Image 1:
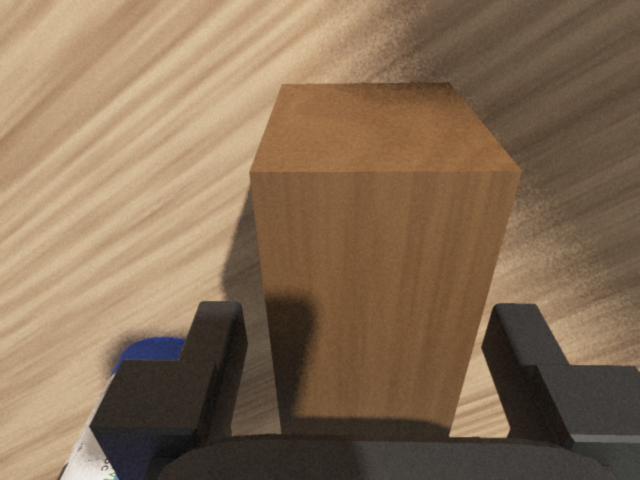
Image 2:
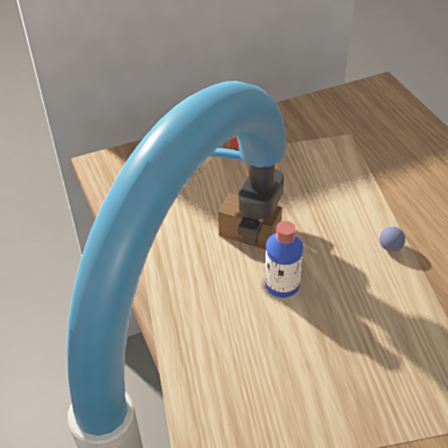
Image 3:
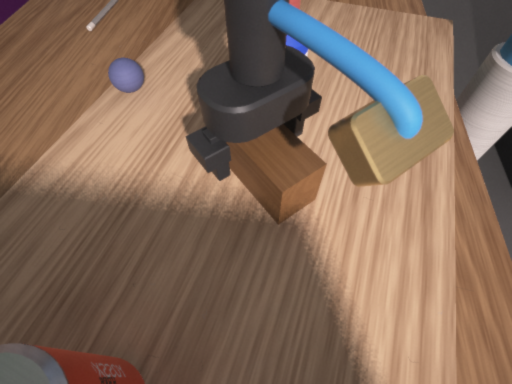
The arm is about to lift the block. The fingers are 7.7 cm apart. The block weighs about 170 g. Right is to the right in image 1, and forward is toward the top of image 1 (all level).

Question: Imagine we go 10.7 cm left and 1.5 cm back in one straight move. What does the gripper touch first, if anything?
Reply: The block
